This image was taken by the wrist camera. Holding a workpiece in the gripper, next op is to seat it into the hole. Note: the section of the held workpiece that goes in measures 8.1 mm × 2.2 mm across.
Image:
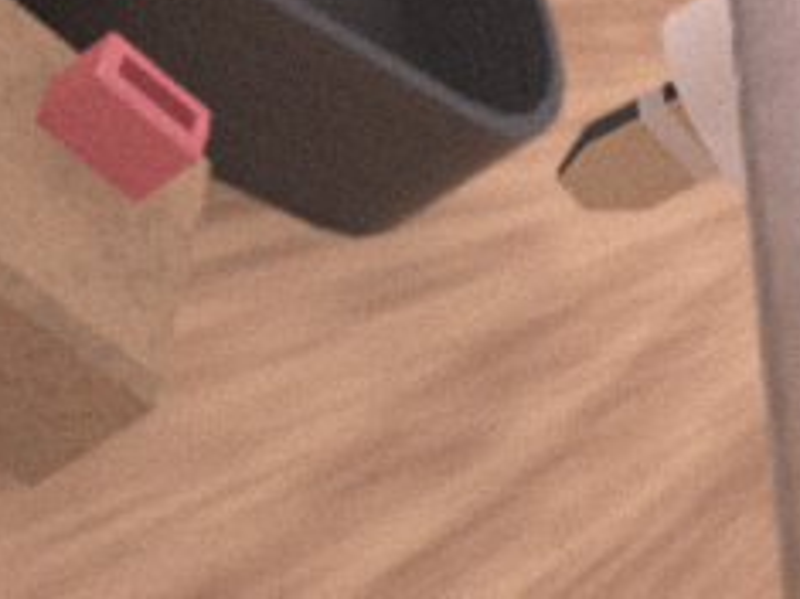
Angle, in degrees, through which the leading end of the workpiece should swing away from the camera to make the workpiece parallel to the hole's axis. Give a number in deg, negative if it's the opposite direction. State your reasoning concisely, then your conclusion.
Leading end at x=570, y=191
10 mm back along its center line: x=683, y=133
If it were straight, that would be at x=676, y=125
The difference has a component of 0.9 px away from the camera
At about 4.86 px/mm, that's 0.9 / 4.86 = 0.2 mm
Its rear end leans asin(0.2 / 10) = 1° that way, so its leading end points toward the camera
Answer: 1
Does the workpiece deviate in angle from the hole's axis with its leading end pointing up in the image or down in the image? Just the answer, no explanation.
Up
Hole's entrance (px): x=158, y=94
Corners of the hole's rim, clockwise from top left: x=123, y=52, x=197, y=113, x=192, y=135, x=117, y=73
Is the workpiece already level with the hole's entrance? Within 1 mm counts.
No
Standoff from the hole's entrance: 26.7 mm
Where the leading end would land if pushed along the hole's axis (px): x=313, y=351
